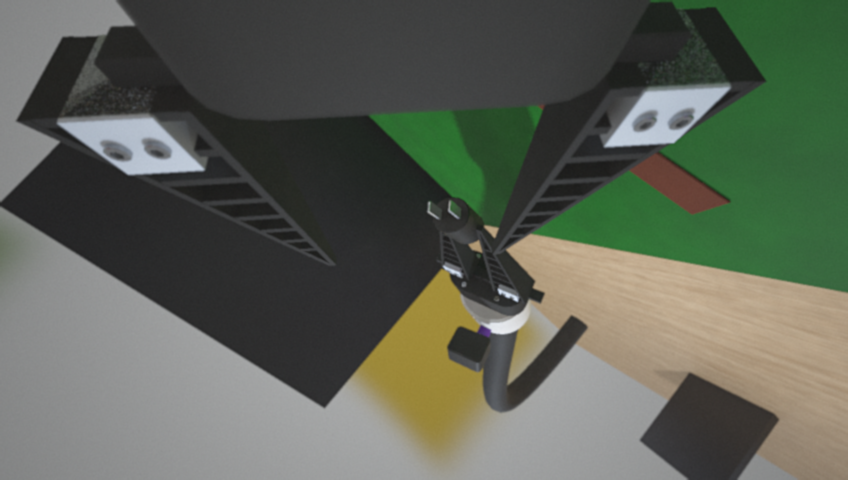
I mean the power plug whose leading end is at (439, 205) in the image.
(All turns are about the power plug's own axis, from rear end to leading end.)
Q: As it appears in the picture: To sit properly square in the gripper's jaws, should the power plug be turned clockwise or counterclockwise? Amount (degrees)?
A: Clockwise, 19 degrees

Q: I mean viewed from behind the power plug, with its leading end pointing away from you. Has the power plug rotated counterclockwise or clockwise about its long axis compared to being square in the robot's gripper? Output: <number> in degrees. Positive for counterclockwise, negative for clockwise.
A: -19
